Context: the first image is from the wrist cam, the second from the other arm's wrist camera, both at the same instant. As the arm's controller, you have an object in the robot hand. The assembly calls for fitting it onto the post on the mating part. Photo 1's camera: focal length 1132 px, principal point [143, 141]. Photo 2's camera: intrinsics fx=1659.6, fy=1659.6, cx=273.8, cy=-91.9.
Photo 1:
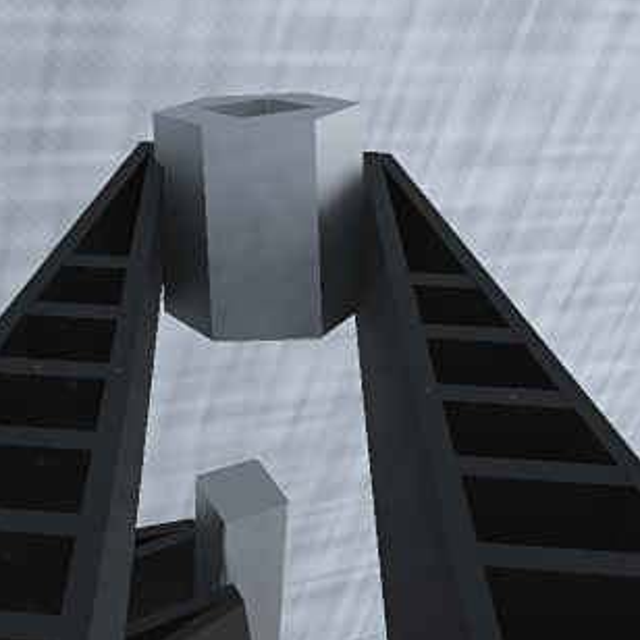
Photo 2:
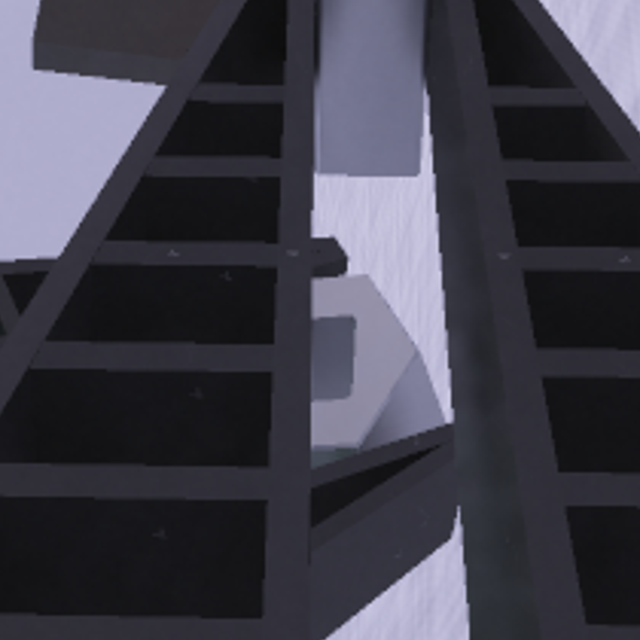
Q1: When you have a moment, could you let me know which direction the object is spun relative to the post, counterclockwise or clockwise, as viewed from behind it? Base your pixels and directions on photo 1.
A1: Counterclockwise
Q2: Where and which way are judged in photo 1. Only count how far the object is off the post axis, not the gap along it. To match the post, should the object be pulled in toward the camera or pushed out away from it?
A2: Pushed out
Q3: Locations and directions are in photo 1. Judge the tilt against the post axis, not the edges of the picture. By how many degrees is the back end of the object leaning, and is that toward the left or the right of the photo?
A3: 5°, toward the left.
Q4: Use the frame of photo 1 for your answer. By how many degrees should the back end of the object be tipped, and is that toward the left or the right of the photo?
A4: 5°, toward the right.
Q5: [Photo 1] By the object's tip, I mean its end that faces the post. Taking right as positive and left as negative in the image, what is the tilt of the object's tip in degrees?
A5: 5°
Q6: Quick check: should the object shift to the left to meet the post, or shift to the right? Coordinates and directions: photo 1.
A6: It should shift to the left.
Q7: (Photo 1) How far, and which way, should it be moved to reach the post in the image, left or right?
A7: 1.9 mm left
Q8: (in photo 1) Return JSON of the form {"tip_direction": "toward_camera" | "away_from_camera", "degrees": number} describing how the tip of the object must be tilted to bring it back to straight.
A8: {"tip_direction": "away_from_camera", "degrees": 14}
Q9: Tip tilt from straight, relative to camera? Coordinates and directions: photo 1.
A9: 14° toward the camera.
